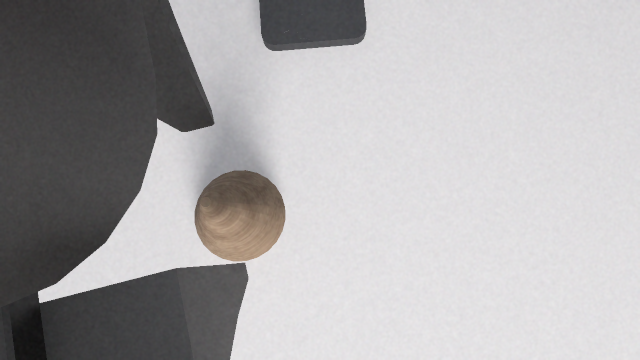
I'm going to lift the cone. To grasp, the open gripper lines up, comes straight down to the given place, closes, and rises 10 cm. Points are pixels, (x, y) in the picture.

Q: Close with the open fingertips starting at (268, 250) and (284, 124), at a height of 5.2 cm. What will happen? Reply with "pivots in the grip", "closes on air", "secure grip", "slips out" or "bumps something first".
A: closes on air
